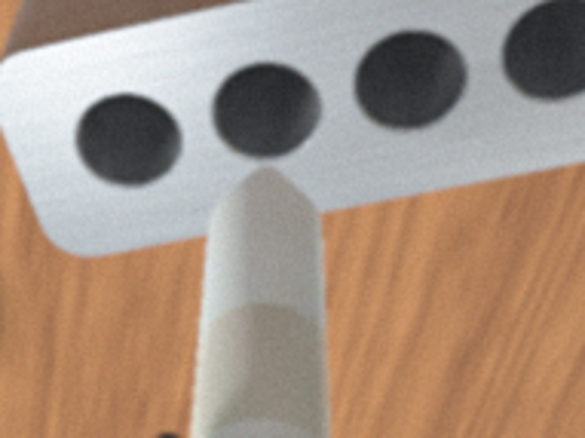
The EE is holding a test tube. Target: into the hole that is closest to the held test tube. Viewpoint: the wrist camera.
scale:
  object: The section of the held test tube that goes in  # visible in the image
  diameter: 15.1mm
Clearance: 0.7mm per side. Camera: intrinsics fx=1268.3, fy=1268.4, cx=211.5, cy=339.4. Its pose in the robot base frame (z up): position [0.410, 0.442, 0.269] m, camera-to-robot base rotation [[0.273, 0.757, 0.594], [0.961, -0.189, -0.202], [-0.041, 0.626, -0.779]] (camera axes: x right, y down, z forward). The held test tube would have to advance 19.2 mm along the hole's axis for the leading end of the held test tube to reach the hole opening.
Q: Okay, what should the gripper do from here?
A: It's lined up and straight, so push it straight in.
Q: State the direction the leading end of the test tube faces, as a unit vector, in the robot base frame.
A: [0.00, 0.00, -1.00]
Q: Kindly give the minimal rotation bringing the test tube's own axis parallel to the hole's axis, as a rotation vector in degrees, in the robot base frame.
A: [0, 0, 0]
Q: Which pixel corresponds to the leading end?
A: [266, 176]
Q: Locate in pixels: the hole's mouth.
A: [266, 113]
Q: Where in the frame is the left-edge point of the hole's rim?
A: [212, 112]
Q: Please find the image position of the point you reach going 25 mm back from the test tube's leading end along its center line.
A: [264, 279]
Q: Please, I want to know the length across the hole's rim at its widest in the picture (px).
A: 107
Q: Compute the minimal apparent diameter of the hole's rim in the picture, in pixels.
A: 95
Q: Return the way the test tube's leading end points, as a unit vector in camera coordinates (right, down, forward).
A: [0.04, -0.62, 0.78]
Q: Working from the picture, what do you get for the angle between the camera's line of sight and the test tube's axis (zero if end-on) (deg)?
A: 31
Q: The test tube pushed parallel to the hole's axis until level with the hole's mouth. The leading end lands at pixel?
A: [267, 110]
